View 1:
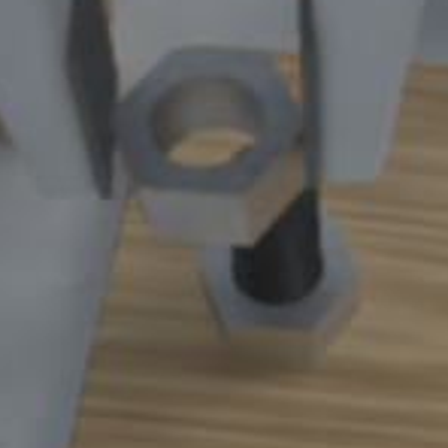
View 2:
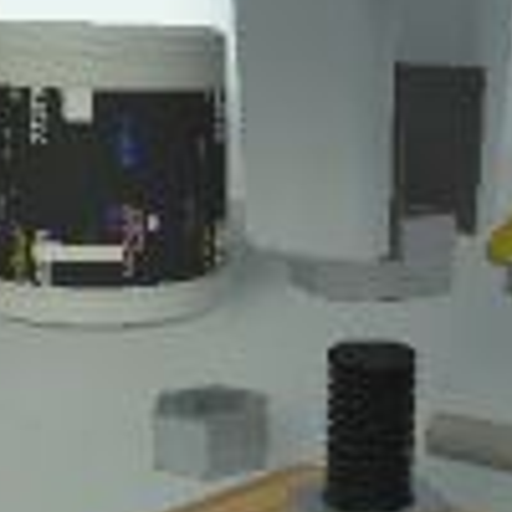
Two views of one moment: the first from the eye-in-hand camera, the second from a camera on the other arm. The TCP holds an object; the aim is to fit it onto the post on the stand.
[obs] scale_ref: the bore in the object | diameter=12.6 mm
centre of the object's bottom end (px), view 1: [215, 172]
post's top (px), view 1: [270, 175]
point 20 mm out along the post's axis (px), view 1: [261, 66]
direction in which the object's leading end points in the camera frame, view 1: [0.00, 0.41, 0.91]
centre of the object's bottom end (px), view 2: [369, 286]
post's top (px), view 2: [372, 350]
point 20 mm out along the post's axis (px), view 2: [377, 195]
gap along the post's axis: 6.8 mm
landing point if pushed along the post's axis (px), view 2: [368, 335]
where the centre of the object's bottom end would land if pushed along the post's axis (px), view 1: [220, 206]
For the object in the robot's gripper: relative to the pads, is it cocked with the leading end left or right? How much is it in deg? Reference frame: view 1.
right, 2°
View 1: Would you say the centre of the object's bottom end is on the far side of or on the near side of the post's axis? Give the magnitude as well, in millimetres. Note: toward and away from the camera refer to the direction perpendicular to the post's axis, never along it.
near side, 3.6 mm
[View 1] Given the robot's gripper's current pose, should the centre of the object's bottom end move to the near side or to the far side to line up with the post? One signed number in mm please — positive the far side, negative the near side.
3.6
